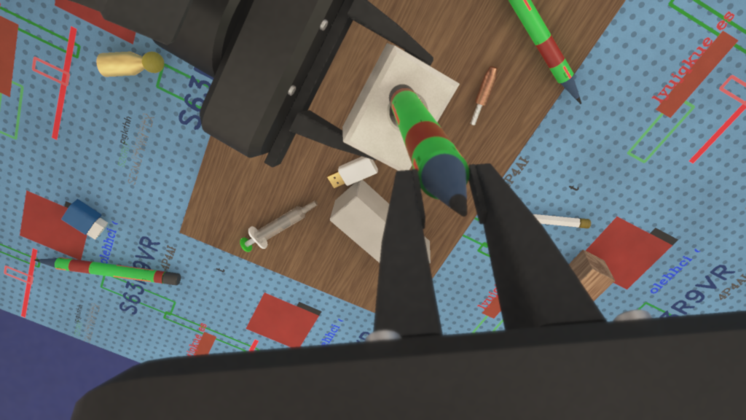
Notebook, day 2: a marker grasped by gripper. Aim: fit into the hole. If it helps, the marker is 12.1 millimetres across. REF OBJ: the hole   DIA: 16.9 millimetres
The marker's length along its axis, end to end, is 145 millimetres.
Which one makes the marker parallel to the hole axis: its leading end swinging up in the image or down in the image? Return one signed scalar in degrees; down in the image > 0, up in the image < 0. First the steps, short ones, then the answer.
Leading end at (401, 97)
50 mm back along its center line: (412, 117)
If it were straight, that would be at (418, 115)
The difference has a component of 2.6 px down in the image
At about 2.74 px/mm, that's 2.6 / 2.74 = 0.9 mm
Its rear end leans asin(0.9 / 50) = 1° that way, so its leading end points up in the image
Final answer: +1

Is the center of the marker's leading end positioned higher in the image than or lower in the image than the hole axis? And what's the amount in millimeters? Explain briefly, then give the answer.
Leading end at (401, 97), hole at (407, 112)
Gap along the axis ≈ 0.4 mm
Pushed straight in, it lands at (401, 97)
Its miss has a component of 15.1 px up in the image
Scale that way ≈ 2.19 px/mm
Offset = 15.1 / 2.19 = 6.9 mm
Final answer: Higher, 6.9 mm

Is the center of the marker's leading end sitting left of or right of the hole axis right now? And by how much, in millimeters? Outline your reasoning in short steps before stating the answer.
Leading end at (401, 97), hole at (407, 112)
Gap along the axis ≈ 0.4 mm
Pushed straight in, it lands at (401, 97)
Its miss has a component of 6.1 px left
Scale that way ≈ 2.15 px/mm
Offset = 6.1 / 2.15 = 2.8 mm
Final answer: Left, 2.8 mm

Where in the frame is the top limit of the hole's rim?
(408, 93)

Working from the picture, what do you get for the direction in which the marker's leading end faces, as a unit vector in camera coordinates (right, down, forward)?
[-0.03, -0.36, 0.93]

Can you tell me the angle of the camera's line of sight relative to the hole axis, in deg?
12°
